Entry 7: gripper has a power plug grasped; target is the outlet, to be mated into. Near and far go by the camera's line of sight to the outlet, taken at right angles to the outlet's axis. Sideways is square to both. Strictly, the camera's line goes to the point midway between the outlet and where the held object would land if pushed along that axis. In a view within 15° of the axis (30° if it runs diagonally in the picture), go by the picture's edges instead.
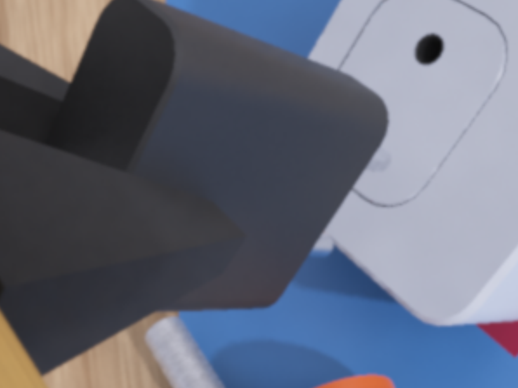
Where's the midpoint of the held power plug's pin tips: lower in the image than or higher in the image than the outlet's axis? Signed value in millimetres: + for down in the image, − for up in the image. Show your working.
Tip at (352, 204), outlet at (397, 97)
Gap along the axis ≈ 5.1 mm
Pushed straight in, it lands at (366, 206)
Its miss has a component of 113.9 px down in the image
Scale that way ≈ 5.54 px/mm
Offset = 113.9 / 5.54 = 20.6 mm
Final answer: 20.6
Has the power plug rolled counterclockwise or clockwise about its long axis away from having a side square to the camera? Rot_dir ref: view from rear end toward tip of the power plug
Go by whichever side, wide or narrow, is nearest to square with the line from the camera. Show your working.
Across its tip, its midline runs from (318, 254) to (388, 150)
Square to the camera, that would run from (340, 265) to (363, 140)
So it's rolled about 27° clockwise
Final answer: clockwise
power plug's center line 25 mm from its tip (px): (268, 191)
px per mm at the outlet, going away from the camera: 4.8
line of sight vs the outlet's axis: 31°
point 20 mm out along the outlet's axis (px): (338, 73)
